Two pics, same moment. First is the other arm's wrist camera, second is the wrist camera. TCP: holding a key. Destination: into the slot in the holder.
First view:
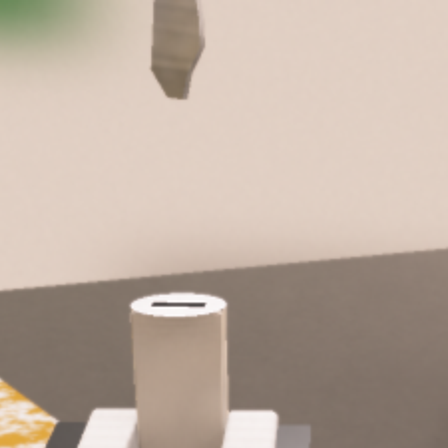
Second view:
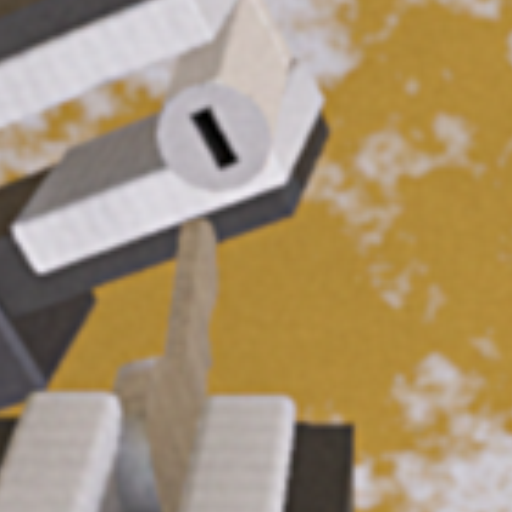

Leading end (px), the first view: (177, 98)
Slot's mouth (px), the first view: (178, 304)
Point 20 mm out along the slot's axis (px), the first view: (171, 149)
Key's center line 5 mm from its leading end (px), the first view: (179, 55)
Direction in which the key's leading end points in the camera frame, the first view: [-0.12, 0.91, 0.39]
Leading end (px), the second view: (203, 234)
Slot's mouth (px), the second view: (214, 138)
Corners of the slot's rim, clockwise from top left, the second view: (188, 114), (209, 105), (240, 162), (219, 171)
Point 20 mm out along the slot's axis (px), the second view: (195, 208)
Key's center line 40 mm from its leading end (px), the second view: (176, 465)
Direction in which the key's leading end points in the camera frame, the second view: [-0.02, -0.62, 0.78]
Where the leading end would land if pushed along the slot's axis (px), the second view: (228, 140)
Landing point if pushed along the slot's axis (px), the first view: (186, 302)
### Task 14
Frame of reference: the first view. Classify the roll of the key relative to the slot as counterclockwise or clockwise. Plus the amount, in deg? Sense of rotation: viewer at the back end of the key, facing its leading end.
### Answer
Clockwise, 12 degrees
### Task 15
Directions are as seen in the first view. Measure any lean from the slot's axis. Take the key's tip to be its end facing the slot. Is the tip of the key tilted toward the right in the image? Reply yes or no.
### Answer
no
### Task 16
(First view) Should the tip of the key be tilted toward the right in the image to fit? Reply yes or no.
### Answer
yes
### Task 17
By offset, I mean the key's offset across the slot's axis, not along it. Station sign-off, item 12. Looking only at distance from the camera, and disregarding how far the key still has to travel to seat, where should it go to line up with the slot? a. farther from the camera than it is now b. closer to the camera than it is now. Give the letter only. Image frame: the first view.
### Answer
b
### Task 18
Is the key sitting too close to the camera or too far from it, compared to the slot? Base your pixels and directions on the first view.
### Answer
Too far
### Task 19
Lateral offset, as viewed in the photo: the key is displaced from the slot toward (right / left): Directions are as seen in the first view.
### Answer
Right
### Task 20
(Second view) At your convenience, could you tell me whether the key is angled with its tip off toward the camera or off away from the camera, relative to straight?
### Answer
Toward
